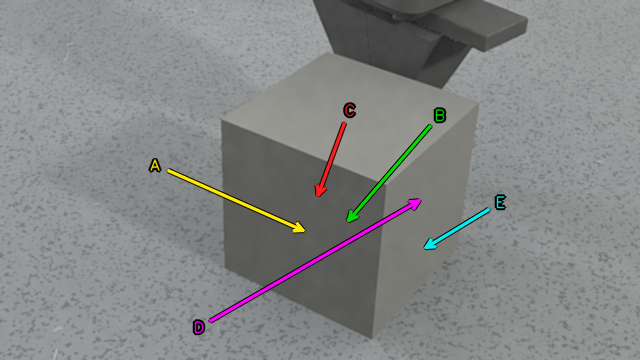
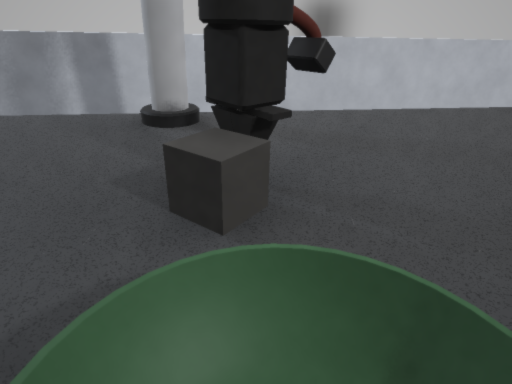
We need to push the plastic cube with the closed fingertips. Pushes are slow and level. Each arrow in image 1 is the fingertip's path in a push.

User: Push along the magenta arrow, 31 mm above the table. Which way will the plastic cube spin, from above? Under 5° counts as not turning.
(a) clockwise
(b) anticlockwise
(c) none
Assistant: b
